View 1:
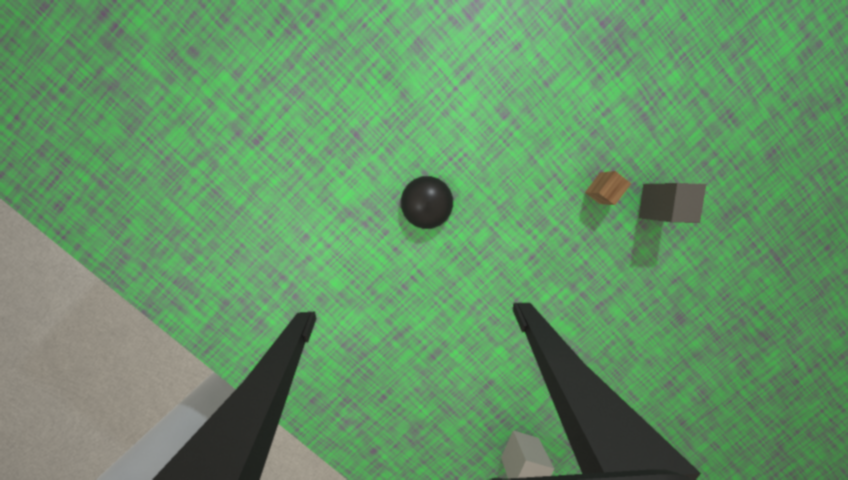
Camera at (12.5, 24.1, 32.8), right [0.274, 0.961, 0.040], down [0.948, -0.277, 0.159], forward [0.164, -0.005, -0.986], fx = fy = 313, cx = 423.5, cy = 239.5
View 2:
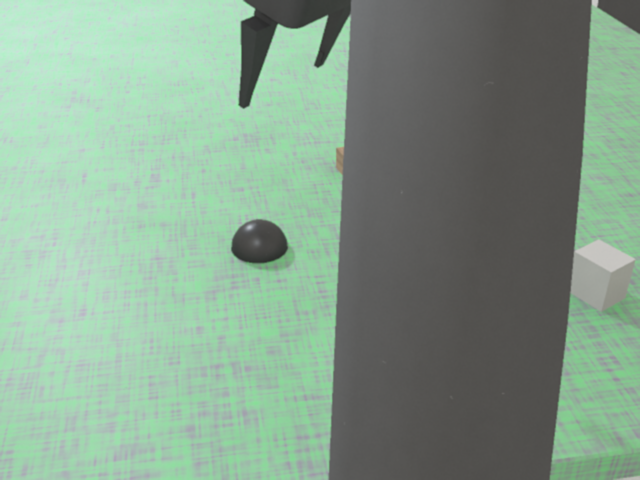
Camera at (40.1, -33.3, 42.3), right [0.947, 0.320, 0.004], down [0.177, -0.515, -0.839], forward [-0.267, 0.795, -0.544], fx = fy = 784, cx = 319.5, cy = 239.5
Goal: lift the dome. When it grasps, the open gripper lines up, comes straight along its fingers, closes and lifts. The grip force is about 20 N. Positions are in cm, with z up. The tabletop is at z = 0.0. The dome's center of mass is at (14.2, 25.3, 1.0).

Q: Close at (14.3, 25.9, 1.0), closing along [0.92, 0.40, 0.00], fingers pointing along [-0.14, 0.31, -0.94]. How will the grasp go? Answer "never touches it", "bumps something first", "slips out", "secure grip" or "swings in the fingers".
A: secure grip

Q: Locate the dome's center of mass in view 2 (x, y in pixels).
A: (259, 238)
